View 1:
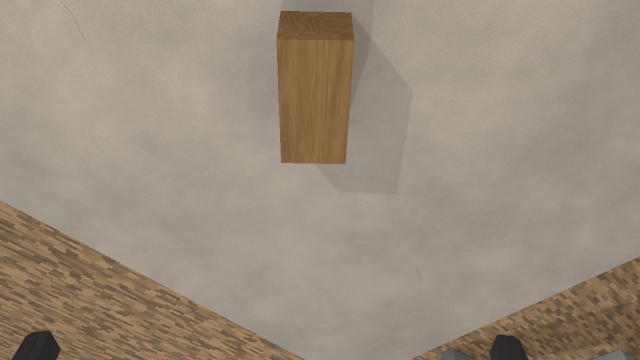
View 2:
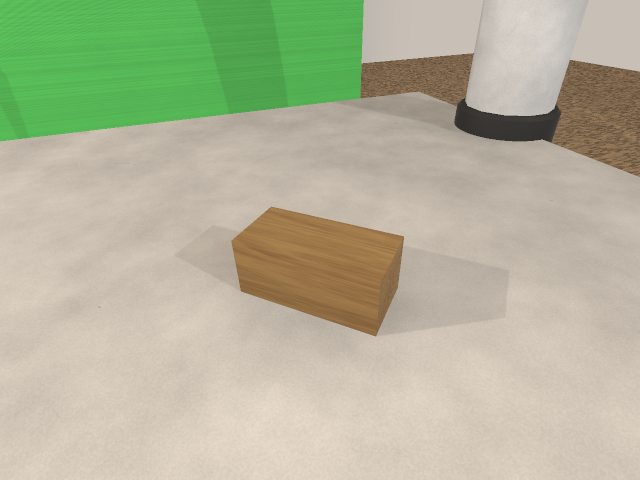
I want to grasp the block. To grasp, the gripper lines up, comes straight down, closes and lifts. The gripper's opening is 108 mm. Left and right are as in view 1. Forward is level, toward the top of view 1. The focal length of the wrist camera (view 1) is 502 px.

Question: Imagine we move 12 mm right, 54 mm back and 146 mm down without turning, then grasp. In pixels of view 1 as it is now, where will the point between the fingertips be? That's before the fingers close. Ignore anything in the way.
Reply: (321, 151)

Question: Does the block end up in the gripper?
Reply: No

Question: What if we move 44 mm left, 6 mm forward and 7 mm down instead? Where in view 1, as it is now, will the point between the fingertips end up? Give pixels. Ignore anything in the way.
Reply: (101, 303)

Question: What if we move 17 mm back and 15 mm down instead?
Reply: (282, 327)
